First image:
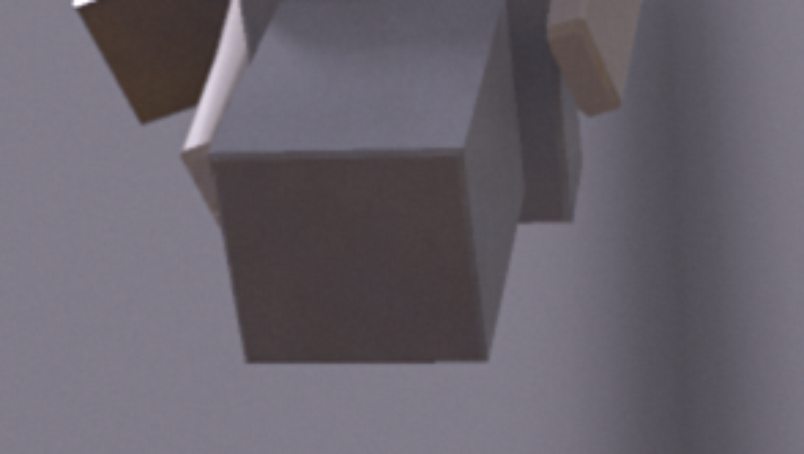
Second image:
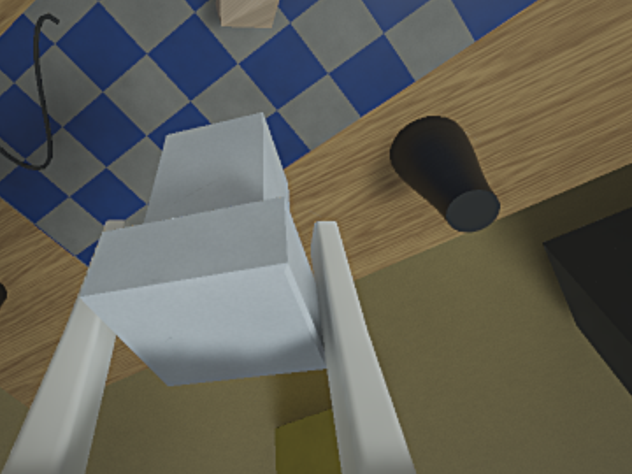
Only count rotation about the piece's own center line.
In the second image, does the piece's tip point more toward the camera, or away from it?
away

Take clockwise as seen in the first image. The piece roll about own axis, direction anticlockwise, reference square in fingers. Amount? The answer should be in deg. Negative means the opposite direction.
-18
